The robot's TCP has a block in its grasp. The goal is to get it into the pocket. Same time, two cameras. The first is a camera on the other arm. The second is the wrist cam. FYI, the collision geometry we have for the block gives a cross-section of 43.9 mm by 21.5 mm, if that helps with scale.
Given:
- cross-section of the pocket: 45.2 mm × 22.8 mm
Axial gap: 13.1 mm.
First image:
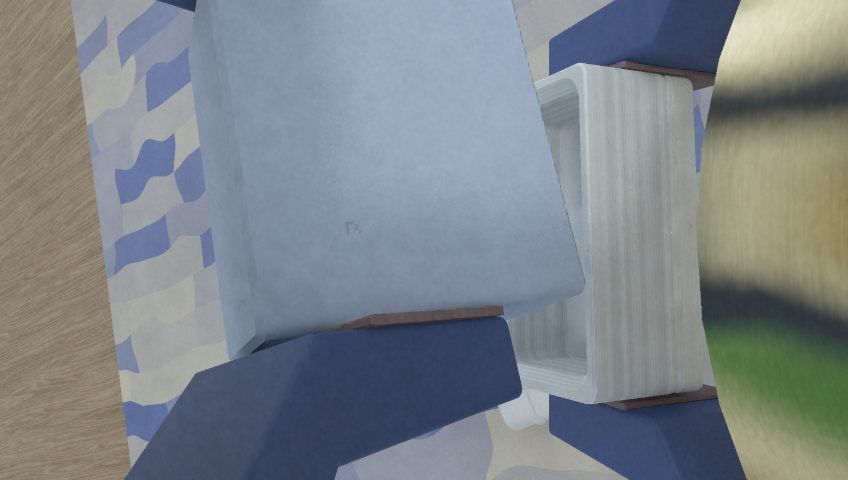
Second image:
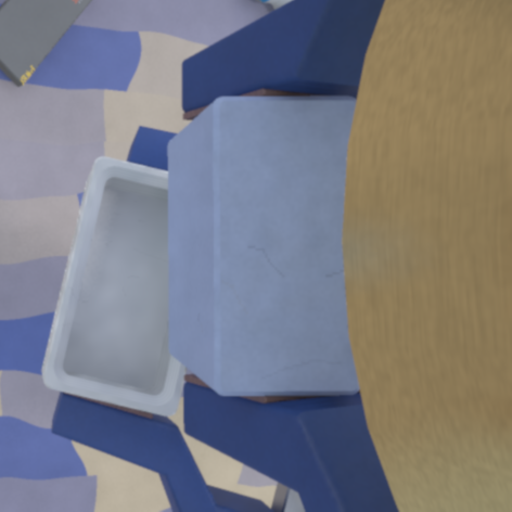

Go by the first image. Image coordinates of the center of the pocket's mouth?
(532, 236)
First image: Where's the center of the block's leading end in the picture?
(507, 159)
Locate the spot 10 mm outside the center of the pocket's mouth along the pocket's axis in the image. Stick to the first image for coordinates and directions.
(481, 236)
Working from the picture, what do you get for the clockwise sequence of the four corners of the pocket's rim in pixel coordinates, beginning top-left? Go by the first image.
(494, 119), (570, 88), (579, 379), (500, 362)
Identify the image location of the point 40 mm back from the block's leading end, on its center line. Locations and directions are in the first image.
(223, 170)
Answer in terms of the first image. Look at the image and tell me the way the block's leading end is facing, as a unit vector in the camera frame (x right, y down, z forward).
[0.90, -0.09, 0.43]
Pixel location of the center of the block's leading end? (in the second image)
(220, 247)
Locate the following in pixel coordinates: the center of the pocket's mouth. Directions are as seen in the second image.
(135, 284)
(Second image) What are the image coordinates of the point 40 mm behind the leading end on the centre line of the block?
(286, 245)
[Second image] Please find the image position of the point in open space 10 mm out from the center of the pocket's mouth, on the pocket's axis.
(142, 282)
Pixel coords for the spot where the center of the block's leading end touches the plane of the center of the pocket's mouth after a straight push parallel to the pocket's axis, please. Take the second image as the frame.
(205, 253)
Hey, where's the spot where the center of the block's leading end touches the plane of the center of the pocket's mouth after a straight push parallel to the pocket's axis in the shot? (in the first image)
(581, 163)
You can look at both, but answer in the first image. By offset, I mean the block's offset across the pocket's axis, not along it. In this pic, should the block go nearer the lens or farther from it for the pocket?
Farther
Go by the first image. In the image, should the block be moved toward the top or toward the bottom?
Bottom
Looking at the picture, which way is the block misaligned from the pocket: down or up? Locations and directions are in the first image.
Up
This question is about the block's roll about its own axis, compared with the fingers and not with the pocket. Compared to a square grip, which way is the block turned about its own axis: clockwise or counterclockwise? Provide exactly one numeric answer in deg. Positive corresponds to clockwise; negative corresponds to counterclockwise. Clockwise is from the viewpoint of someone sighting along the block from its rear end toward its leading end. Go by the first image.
0
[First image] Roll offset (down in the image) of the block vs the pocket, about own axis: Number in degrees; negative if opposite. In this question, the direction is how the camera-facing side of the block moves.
-14
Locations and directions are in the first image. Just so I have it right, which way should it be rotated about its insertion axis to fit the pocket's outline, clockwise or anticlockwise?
Clockwise
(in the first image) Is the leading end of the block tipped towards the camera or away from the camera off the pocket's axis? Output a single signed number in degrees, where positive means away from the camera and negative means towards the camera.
+1
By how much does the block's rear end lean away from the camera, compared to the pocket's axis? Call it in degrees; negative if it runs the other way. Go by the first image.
-1
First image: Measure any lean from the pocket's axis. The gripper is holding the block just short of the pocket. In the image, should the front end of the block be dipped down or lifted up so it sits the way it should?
down
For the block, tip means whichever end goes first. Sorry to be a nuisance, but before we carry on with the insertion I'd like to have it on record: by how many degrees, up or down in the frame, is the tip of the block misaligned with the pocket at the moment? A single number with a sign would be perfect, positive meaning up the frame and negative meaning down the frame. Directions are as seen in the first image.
+5°
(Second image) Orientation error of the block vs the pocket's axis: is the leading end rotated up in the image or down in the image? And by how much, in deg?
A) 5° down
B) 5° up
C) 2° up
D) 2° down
B
